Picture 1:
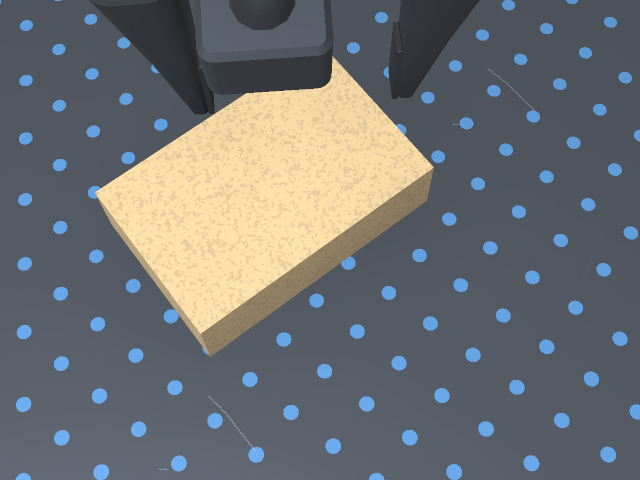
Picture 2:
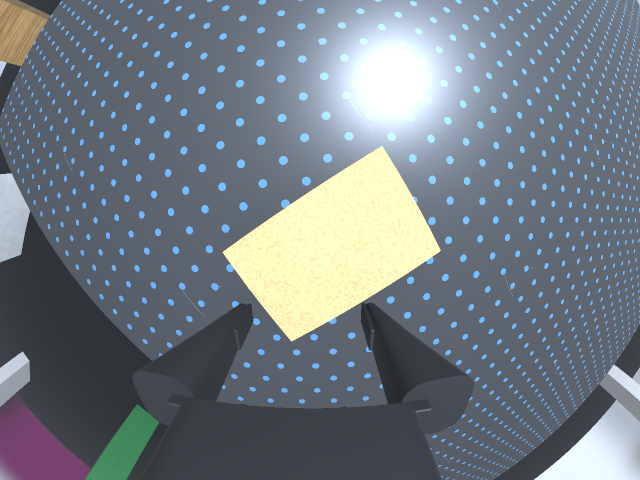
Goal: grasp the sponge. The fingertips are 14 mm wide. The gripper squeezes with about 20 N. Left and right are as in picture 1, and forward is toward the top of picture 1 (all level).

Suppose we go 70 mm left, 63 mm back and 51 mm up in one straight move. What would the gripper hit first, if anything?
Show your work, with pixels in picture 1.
Path of the gripper's tip: [302, 92] to [90, 177]
Height above the table: 17 mm to 67 mm
After 15 mm, a finger hits the sponge at [371, 100].
Answer: The sponge
